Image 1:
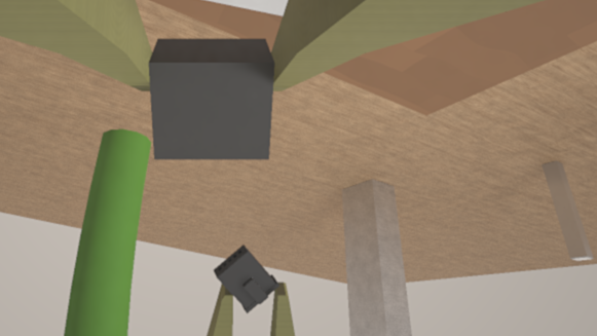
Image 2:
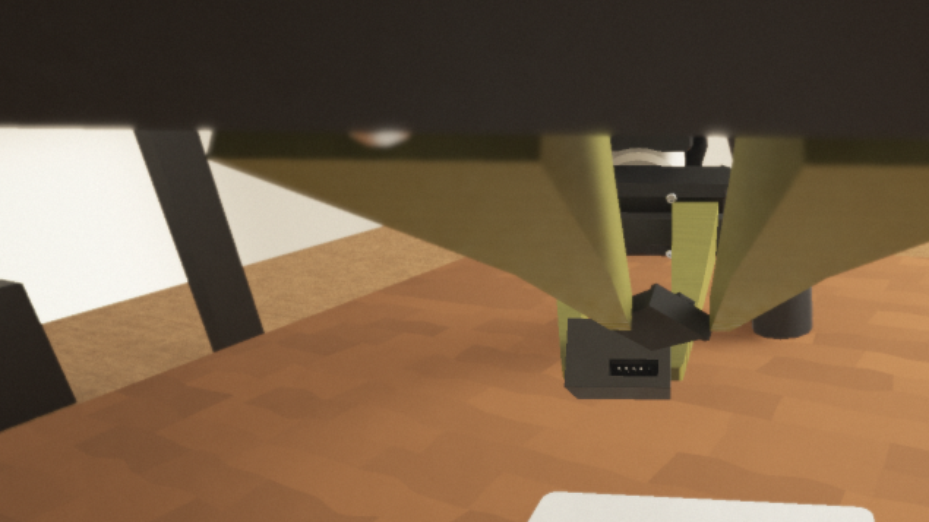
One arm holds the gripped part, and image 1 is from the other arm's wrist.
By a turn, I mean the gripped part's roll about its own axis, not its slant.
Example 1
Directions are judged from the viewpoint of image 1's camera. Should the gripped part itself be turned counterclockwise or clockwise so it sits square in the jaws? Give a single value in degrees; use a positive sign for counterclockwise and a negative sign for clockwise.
-20

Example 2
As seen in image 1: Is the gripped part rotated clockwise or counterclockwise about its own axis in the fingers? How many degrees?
counterclockwise, 20°
